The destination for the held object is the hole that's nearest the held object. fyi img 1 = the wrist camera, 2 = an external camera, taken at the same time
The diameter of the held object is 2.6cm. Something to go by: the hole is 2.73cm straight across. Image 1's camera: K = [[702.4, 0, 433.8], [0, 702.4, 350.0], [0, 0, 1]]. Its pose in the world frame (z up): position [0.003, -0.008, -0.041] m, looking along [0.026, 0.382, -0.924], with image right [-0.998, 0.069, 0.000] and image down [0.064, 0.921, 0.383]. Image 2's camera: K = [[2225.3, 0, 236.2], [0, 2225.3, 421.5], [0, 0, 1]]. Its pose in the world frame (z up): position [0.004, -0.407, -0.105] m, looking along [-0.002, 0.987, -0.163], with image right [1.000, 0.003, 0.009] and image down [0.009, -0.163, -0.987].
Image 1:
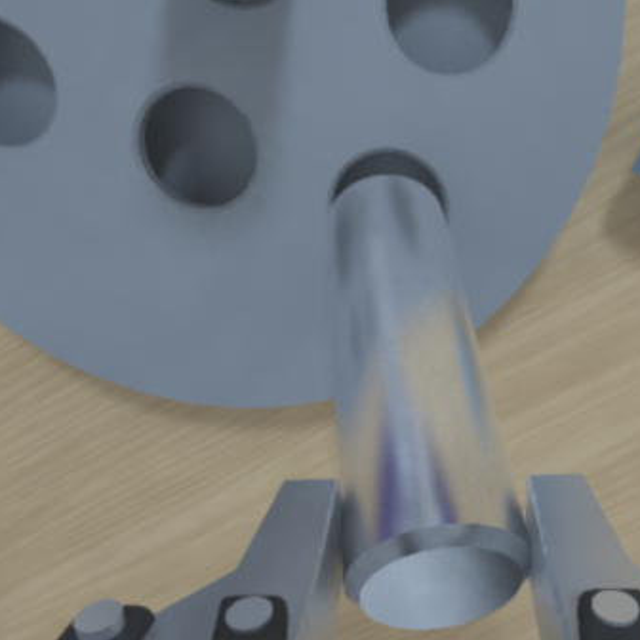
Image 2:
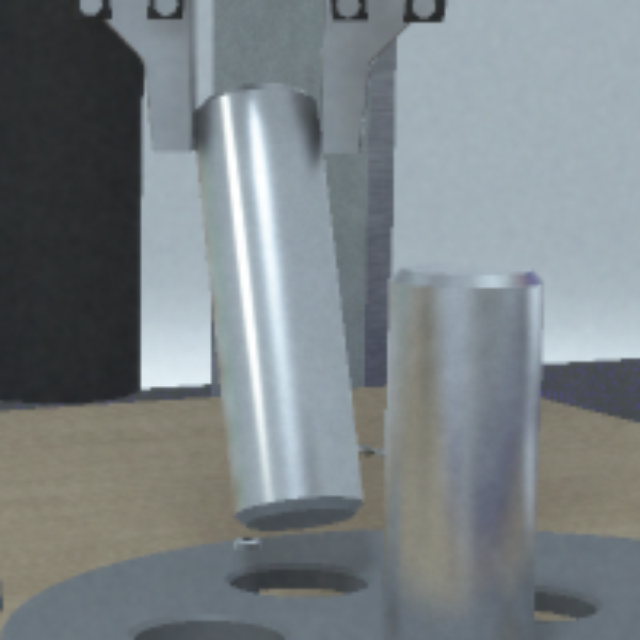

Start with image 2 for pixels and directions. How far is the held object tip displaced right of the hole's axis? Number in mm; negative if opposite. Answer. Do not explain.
0.0
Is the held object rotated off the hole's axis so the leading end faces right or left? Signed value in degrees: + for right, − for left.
+7.0
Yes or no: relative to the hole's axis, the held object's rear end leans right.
No
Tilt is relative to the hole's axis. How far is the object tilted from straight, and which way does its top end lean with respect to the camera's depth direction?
21.7 degrees, top end away from the camera
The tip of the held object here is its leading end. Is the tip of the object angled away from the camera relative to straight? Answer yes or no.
no
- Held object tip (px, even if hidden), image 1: (384, 222)
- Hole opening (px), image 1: (388, 211)
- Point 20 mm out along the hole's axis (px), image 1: (382, 230)
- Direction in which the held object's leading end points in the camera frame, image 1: [-0.14, -0.69, 0.71]
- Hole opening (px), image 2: (299, 579)
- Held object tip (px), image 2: (300, 520)
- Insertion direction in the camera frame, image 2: [-0.01, 0.99, 0.16]
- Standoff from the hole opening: 12.1 mm
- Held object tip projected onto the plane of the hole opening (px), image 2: (299, 579)
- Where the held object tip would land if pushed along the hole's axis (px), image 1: (388, 211)
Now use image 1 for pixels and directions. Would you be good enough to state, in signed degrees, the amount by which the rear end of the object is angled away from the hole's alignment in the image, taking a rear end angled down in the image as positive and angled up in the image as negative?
+21.2°
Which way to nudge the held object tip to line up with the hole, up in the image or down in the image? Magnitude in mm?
0.0 mm
